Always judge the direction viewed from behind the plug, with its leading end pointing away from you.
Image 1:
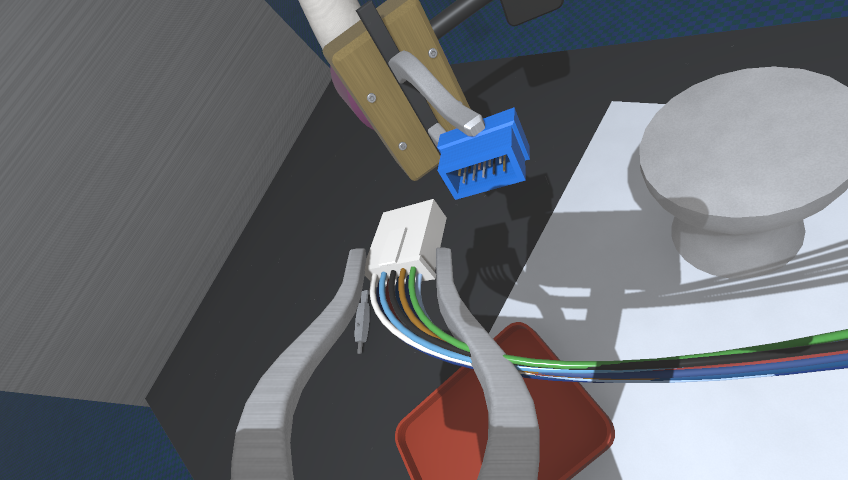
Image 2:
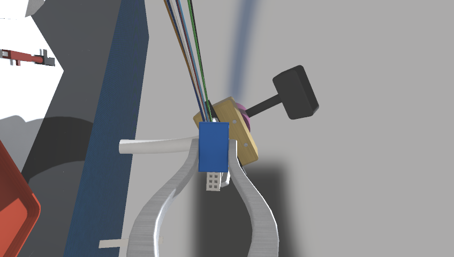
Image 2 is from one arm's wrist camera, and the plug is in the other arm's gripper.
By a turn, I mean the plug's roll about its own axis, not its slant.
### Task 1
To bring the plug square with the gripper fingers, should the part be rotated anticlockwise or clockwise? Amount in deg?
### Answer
Clockwise, 29 degrees
